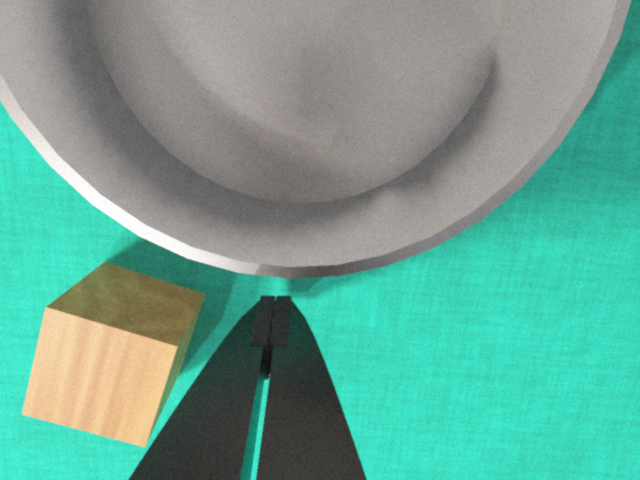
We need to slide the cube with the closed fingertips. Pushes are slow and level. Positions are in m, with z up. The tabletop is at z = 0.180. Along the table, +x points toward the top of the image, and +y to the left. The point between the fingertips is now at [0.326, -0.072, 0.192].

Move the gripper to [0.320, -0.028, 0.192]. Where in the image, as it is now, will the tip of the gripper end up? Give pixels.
[158, 327]

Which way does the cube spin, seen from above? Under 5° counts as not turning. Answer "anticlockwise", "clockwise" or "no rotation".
anticlockwise

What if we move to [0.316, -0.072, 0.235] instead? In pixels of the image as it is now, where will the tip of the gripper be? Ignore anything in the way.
[268, 408]
